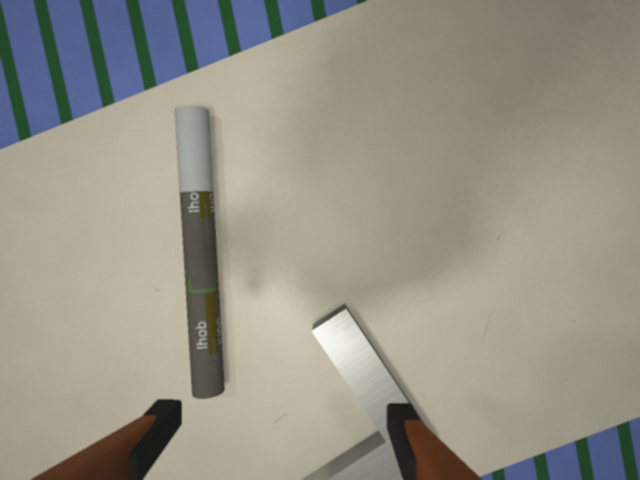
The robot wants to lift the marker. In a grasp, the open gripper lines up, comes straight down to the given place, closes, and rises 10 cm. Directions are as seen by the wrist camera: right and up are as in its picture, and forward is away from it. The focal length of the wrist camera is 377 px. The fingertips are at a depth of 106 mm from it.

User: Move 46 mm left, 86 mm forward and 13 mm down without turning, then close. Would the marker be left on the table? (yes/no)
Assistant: no

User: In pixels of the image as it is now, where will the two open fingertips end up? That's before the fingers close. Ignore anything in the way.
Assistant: (154, 359) and (266, 361)

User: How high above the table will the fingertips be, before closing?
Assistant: 6 mm
